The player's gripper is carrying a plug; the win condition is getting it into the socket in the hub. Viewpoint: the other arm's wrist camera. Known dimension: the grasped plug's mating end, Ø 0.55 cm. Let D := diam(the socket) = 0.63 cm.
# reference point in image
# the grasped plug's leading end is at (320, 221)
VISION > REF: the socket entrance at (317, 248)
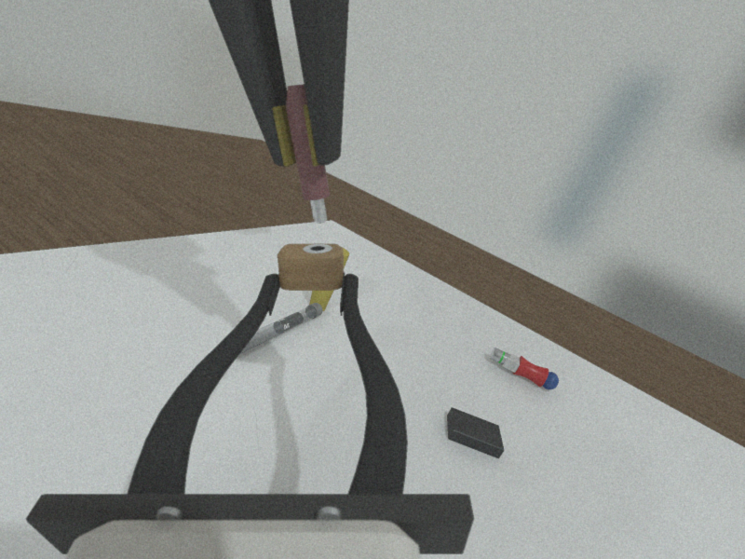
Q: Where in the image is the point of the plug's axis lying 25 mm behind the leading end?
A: (310, 161)
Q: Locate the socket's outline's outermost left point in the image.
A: (310, 248)
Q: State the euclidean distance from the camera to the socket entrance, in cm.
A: 17.0 cm
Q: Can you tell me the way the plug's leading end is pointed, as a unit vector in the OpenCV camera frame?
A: [0.10, 0.88, 0.47]
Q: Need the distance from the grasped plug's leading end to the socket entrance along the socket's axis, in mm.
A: 10.7
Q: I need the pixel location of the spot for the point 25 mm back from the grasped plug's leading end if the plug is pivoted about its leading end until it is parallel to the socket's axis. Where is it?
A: (317, 159)
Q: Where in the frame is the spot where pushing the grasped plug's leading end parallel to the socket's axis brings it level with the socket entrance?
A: (322, 246)
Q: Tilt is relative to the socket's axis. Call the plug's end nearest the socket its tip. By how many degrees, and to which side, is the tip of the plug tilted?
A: 6° to the right
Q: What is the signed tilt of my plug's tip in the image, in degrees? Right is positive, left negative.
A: 6°
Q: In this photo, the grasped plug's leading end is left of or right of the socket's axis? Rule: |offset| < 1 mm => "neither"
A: Right
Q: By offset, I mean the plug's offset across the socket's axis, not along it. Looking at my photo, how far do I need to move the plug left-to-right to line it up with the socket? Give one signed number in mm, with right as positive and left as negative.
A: -1.9 mm
